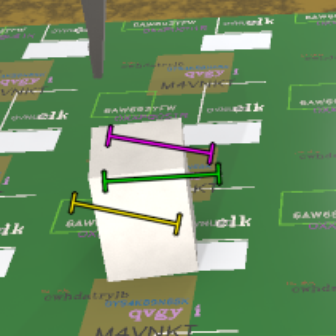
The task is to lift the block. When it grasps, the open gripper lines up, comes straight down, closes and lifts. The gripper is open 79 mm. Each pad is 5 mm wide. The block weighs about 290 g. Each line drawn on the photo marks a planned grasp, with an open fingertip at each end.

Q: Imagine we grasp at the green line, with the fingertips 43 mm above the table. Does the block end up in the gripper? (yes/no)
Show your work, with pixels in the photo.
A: Open fingertips: [104, 181] and [218, 173]
Way in: a finger hits the block at [94, 134].
Answer: no
